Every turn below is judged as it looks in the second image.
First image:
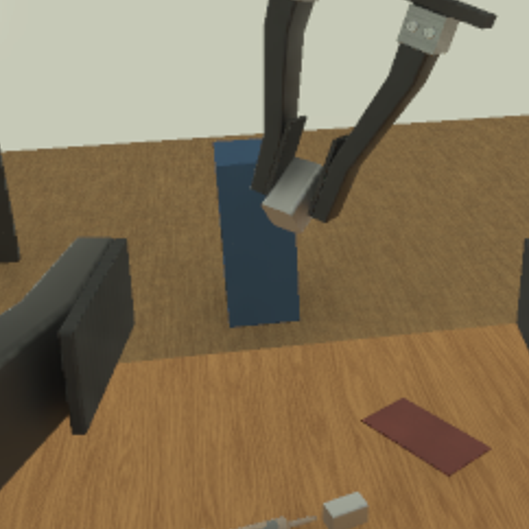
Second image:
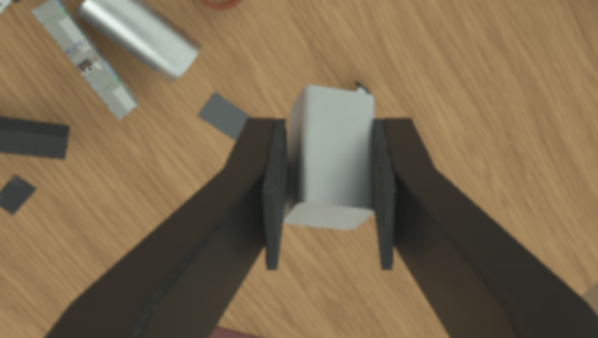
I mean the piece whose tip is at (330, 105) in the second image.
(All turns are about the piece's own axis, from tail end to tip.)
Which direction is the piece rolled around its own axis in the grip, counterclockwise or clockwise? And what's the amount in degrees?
15.9 degrees clockwise
